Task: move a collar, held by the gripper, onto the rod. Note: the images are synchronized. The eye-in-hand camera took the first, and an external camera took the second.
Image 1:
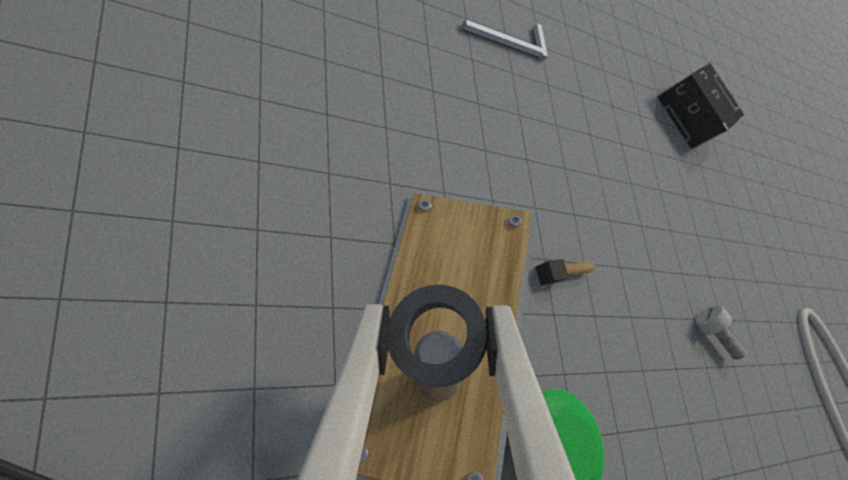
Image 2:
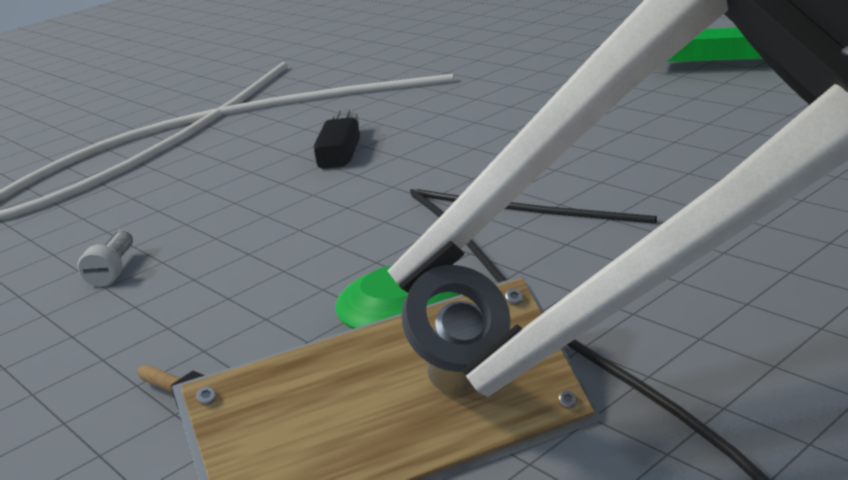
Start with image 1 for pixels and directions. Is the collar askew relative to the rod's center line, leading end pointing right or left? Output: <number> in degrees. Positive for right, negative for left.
10
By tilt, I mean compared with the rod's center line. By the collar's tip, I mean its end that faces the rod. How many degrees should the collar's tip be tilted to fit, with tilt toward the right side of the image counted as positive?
-10°
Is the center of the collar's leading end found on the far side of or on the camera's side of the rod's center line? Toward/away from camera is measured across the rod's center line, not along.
Far side
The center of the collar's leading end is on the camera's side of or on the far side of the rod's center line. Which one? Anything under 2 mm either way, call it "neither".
Far side
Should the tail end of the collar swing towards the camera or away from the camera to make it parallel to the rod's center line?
Away
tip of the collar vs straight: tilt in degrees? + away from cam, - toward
+5°
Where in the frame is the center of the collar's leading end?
[438, 337]
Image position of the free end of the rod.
[439, 352]
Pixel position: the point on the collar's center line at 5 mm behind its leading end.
[435, 332]
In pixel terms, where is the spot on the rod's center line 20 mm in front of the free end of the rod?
[439, 325]
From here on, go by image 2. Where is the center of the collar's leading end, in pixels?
[453, 322]
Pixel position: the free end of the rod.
[462, 321]
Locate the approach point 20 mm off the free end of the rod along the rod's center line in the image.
[472, 278]
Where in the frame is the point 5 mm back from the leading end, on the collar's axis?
[458, 313]
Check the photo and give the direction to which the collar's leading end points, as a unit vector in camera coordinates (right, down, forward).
[-0.25, 0.47, 0.85]
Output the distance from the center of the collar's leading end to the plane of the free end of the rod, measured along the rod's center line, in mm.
2.7
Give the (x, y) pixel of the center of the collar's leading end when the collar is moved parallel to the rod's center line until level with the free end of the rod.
[452, 327]
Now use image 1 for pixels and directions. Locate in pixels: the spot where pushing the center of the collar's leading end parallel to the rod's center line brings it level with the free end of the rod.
[438, 340]
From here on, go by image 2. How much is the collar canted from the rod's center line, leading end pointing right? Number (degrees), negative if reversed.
-11
